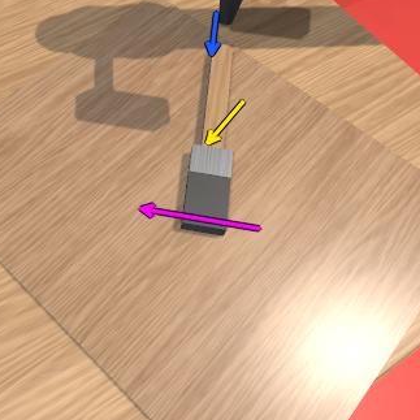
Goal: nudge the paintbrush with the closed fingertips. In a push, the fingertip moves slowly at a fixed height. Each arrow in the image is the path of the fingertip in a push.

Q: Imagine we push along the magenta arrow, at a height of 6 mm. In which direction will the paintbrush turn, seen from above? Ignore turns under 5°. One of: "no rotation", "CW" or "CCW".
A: CW
